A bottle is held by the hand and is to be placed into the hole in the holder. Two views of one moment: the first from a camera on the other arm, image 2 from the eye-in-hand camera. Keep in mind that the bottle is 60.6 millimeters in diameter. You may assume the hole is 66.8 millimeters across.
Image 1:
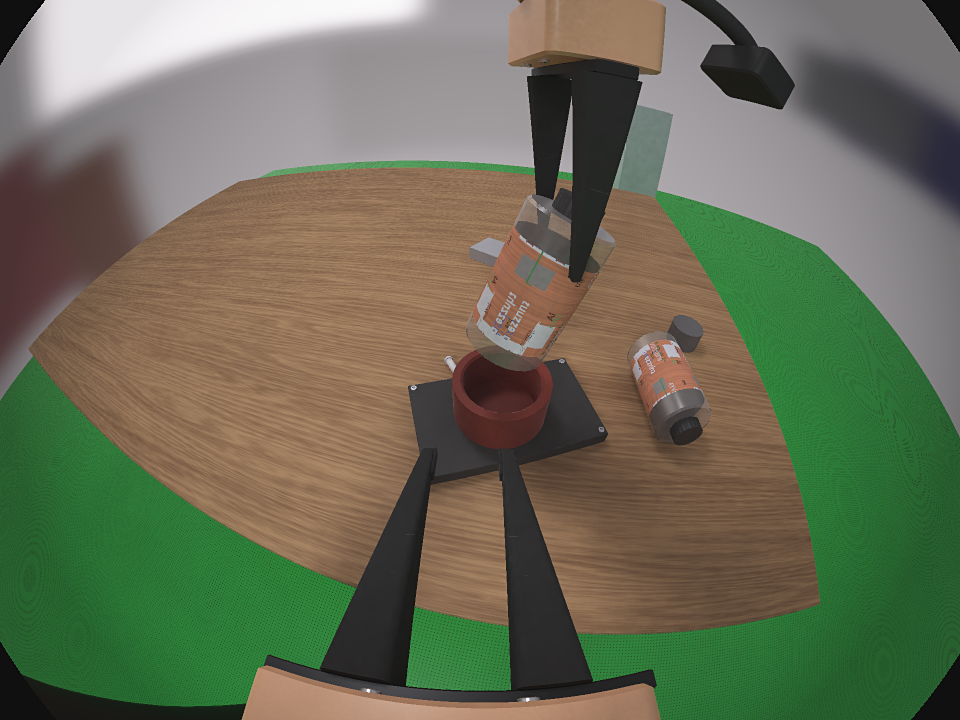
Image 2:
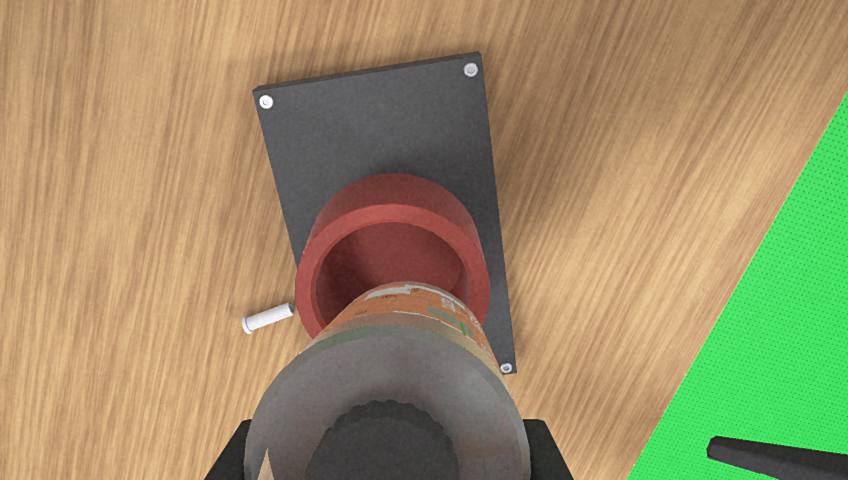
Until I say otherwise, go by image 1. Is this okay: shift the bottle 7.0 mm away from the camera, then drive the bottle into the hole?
No. Tilt the bottle's tail end 20° left and 7° toward the camera, pivoting on its leading end. Then make that move, and guide it straight in.
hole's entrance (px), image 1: (502, 379)
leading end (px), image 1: (503, 342)
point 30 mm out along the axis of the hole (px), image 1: (505, 352)
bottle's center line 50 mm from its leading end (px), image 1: (535, 286)
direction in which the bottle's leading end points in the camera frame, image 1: [-0.38, 0.72, 0.58]
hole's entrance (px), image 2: (392, 295)
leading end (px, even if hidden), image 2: (407, 362)
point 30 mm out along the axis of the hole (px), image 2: (390, 331)
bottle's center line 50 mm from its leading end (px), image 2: (399, 400)
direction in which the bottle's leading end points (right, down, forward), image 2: [0.02, -0.03, 1.00]
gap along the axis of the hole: 46.2 mm
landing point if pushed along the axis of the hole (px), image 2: (407, 302)
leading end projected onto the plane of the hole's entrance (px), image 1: (499, 385)
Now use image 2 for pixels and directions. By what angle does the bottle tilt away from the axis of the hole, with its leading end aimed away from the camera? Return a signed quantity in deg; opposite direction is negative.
21
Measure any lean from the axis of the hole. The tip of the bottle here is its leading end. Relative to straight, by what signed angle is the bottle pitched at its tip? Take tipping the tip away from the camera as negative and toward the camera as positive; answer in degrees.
-21°
